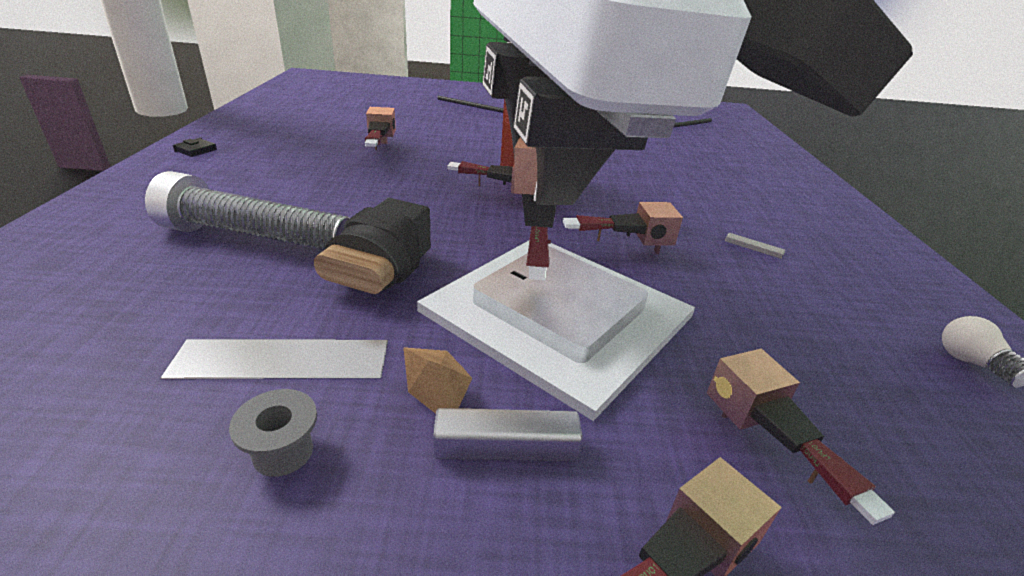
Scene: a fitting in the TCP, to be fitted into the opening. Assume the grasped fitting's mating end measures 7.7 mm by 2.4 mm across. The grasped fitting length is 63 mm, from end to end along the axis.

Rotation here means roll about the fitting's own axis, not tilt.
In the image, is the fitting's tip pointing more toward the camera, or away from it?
away
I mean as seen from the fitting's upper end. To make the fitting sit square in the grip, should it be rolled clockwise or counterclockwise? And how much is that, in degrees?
25° counterclockwise
